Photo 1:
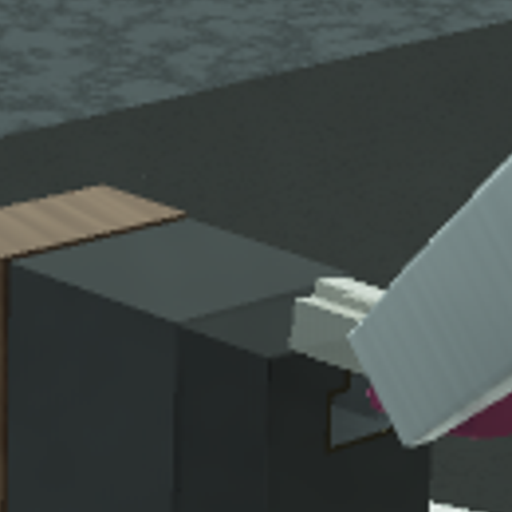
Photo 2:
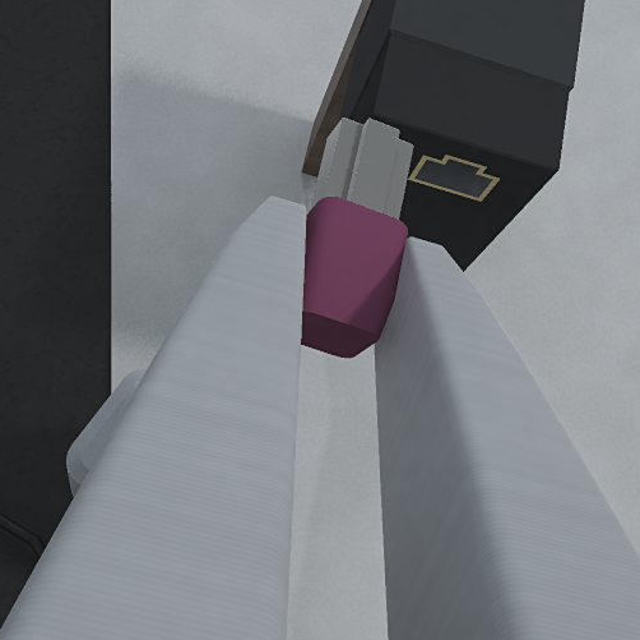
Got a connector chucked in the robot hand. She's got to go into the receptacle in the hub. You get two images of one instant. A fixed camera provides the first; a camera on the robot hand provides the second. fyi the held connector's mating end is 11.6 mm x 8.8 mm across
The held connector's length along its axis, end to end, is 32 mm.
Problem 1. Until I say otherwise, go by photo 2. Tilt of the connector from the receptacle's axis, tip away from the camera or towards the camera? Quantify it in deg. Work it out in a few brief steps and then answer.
If it were straight, the connector would be seen about 58° from end-on
It's seen about 58° from end-on
Its back end leans 58 - 58 = 0°
Answer: 0°

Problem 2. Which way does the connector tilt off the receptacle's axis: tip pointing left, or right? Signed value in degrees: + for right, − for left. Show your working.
Tip at (370, 140)
30 mm back along its center line: (330, 321)
If it were straight, that would be at (330, 321)
The difference has a component of 0.0 px right
At about 7.19 px/mm, that's 0.0 / 7.19 = 0.0 mm
Its back end leans asin(0.0 / 30) = 0° that way
Answer: 0

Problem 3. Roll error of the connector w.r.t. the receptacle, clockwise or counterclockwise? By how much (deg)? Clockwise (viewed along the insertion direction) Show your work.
Across its tip, its midline runs from (335, 126) to (405, 153)
Matched to the receptacle, that would run from (333, 128) to (406, 151)
So it's rolled about 8° clockwise
Answer: 8° clockwise

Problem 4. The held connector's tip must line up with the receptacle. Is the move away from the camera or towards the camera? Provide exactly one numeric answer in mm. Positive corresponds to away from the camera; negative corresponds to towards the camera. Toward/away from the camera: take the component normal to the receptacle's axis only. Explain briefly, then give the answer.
Photo 2: tip at (370, 140), receptacle at (453, 178)
Photo 1: tip at (322, 319), receptacle at (362, 411)
Let g be the gap along the axis, d the offset away from photo 2's camera, and s the offset to the right in photo 2
s ≈ -14.4 mm
In photo 2 it looks -3.7 mm out along the axis: 0.86 g + 0.52 d + 0.03 s = -3.7
In photo 1 it looks -9.3 mm across the axis (down is positive): 0.79 d - 0.62 s = -9.3
Solving: g = 10.2 mm, d = -23.1 mm
Answer: +23.1
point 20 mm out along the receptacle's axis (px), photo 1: (471, 451)
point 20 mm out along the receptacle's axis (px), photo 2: (434, 280)
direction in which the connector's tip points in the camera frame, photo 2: [0.21, -0.90, 0.38]
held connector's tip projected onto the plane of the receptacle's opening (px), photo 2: (382, 86)
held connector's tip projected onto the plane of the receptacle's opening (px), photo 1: (267, 300)

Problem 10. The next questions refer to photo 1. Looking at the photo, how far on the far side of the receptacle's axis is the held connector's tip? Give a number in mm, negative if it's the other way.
-25.4

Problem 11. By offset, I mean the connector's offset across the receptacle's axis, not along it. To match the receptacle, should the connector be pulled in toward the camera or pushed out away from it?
Pushed out
